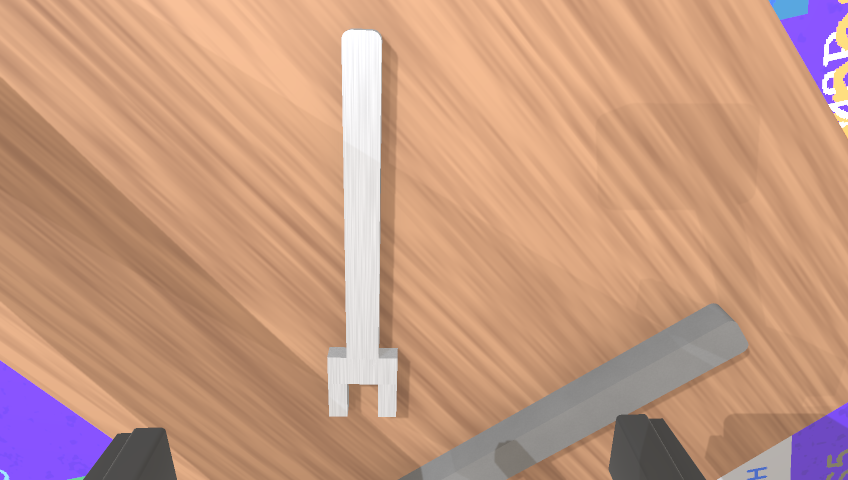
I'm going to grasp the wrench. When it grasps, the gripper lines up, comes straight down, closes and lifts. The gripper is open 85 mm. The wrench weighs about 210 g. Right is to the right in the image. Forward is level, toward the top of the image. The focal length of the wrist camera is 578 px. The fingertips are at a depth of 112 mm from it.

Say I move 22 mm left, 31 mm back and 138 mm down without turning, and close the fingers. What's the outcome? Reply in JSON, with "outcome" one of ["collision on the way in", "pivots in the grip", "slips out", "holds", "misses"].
{"outcome": "misses"}

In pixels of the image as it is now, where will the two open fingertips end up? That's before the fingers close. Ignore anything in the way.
[250, 276] and [446, 272]

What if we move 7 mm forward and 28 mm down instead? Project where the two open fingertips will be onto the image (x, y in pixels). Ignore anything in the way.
[212, 344] and [576, 335]

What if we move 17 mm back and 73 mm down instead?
[266, 327] and [530, 321]

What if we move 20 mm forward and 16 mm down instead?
[184, 320] and [598, 311]

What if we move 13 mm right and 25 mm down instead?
[268, 375] and [629, 365]
